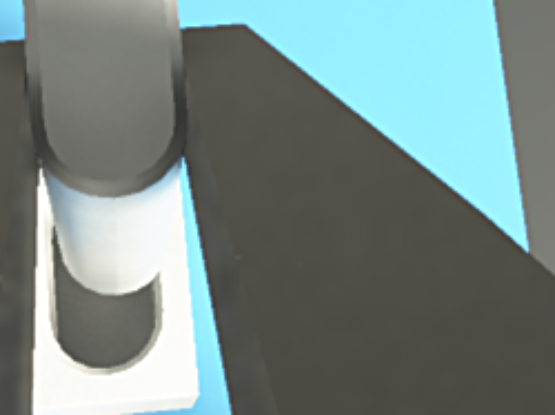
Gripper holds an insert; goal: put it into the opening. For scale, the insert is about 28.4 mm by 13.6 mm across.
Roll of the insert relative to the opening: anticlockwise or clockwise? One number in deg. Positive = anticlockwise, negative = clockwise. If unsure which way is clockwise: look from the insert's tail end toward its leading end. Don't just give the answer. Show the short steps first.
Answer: Across its leading end, its midline runs from (65, 188) to (153, 181)
Matched to the opening, that would run from (65, 188) to (153, 181)
So it's rolled about 0°
Final answer: 0

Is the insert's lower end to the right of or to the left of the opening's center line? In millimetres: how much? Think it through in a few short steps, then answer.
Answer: Leading end at (109, 185), opening at (98, 261)
Gap along the axis ≈ 21.3 mm
Pushed straight in, it lands at (112, 215)
Its miss has a component of 12.6 px to the right
Scale that way ≈ 7.14 px/mm
Offset = 12.6 / 7.14 = 1.8 mm
Final answer: Right, 1.8 mm

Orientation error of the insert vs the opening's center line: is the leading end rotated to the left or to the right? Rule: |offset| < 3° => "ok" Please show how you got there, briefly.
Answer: Leading end at (109, 185)
50 mm back along its center line: (105, 85)
If it were straight, that would be at (100, 83)
The difference has a component of 4.9 px to the right
At about 10.31 px/mm, that's 4.9 / 10.31 = 0.5 mm
Its tail end leans asin(0.5 / 50) = 1° that way, so its leading end points to the left
Final answer: ok

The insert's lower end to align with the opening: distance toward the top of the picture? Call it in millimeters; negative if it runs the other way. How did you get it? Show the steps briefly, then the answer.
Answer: Leading end at (109, 185), opening at (98, 261)
Gap along the axis ≈ 21.3 mm
Pushed straight in, it lands at (112, 215)
Its miss has a component of 46.0 px toward the top of the picture
Scale that way ≈ 7.04 px/mm
Offset = 46.0 / 7.04 = 6.5 mm
Final answer: -6.5
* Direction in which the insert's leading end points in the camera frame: [-0.08, 0.25, 0.97]
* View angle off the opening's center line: 9°
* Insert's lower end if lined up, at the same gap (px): (94, 235)
